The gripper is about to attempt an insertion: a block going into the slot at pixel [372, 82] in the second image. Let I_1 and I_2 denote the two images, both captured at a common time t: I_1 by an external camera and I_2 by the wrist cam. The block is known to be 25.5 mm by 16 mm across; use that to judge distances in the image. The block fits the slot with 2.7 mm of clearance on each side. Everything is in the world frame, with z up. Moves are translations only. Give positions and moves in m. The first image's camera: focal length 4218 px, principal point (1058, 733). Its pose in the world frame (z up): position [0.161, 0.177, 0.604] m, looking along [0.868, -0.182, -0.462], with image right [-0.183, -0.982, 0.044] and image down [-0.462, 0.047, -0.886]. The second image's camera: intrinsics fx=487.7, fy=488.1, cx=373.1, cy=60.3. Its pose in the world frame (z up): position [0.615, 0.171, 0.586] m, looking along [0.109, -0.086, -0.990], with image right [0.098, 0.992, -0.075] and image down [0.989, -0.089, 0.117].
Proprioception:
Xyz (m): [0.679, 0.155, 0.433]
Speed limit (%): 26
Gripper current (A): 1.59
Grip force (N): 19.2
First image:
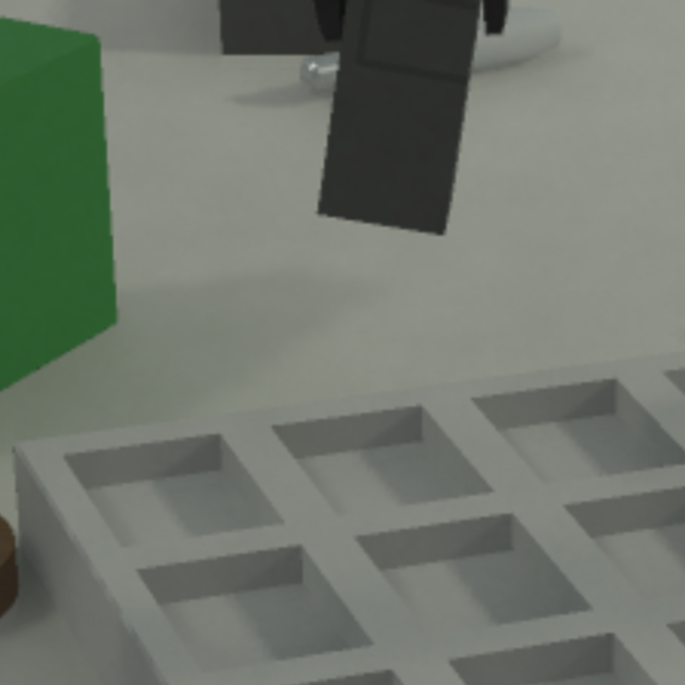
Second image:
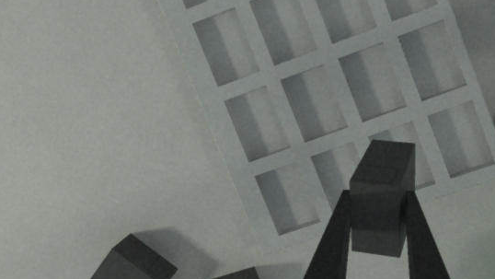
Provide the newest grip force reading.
19.2 N

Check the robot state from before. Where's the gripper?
[0.679, 0.155, 0.433]
